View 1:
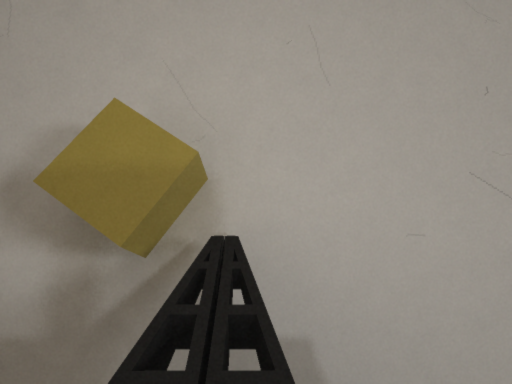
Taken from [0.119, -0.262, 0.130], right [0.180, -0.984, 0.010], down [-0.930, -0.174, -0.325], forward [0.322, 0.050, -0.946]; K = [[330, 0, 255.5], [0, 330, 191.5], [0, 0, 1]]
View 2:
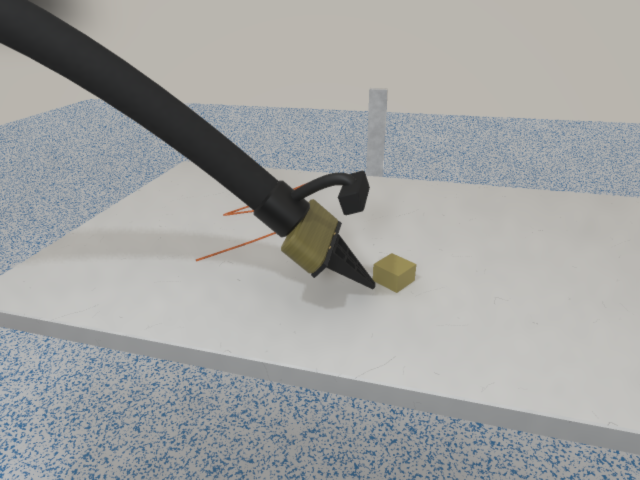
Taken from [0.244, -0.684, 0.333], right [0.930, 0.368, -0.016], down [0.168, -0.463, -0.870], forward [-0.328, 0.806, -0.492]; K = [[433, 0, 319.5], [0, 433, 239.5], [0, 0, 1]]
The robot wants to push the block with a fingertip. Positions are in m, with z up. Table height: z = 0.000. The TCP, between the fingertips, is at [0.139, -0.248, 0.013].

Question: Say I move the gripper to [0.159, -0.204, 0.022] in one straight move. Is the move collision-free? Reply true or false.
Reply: false

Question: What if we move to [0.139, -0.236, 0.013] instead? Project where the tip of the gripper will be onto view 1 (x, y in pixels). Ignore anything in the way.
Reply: [191, 234]

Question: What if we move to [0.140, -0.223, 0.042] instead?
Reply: [128, 201]

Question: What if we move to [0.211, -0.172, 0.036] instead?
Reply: [63, 4]
